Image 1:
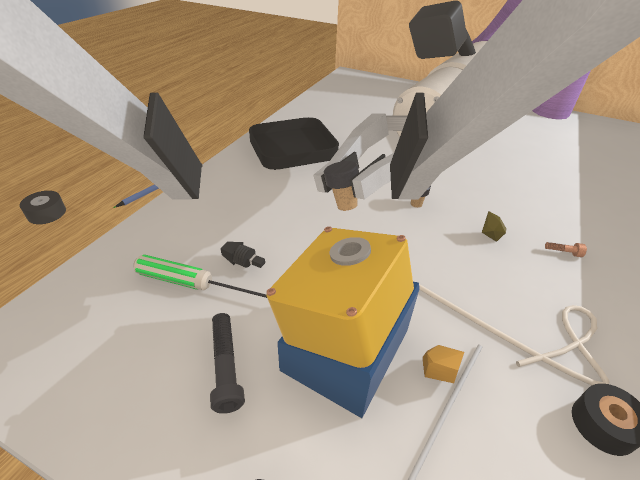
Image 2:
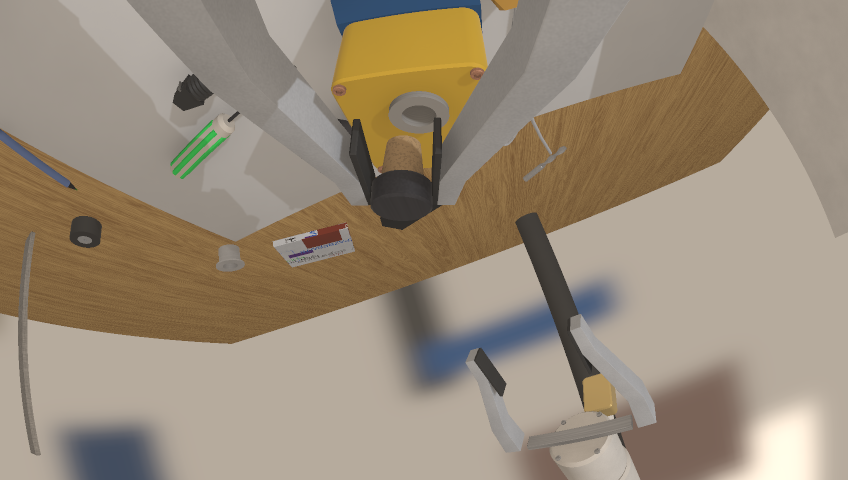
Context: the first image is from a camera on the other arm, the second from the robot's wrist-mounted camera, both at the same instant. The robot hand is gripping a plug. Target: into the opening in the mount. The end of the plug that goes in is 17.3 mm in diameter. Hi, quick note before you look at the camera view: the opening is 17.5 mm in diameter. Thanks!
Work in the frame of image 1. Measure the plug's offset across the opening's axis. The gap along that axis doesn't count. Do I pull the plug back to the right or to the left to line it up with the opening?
left

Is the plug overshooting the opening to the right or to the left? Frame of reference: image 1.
right

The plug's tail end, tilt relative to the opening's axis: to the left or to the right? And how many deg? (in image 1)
Right, 2 deg

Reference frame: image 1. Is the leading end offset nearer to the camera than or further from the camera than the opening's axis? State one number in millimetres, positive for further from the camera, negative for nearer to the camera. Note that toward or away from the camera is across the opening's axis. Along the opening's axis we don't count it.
14.7

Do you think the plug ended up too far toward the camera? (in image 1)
No
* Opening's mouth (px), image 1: [349, 248]
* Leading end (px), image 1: [347, 205]
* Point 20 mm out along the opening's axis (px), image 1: [344, 226]
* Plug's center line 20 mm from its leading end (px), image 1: [343, 180]
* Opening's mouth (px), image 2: [418, 116]
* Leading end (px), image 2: [403, 145]
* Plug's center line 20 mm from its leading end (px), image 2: [402, 186]
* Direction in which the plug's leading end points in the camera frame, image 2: [0.00, -0.94, 0.34]
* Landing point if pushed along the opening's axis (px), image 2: [405, 97]
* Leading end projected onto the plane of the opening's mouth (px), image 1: [354, 236]

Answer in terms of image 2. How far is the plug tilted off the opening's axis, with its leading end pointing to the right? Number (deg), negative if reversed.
0
